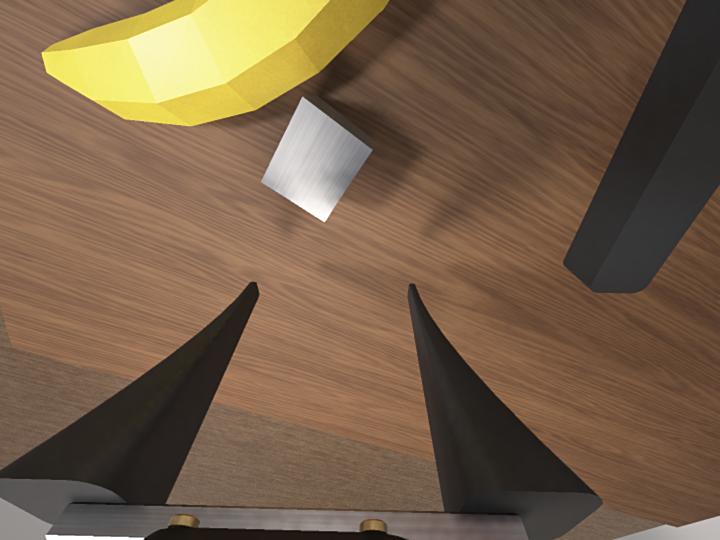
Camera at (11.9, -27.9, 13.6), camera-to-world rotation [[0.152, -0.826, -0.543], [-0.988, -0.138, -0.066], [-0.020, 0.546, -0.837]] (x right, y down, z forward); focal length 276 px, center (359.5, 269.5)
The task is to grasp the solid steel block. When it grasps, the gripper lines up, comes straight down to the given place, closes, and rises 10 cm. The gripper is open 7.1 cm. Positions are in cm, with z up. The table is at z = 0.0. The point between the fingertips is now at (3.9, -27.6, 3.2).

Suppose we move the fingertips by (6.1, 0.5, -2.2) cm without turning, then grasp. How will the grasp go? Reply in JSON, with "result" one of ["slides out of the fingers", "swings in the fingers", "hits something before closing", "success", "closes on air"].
{"result": "success"}

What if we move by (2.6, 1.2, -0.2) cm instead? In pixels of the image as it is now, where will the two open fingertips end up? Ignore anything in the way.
(228, 232) and (394, 234)

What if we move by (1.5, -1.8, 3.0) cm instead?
(279, 312) and (477, 315)

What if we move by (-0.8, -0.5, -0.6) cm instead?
(272, 294) and (411, 296)

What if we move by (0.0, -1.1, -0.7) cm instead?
(284, 282) and (427, 284)
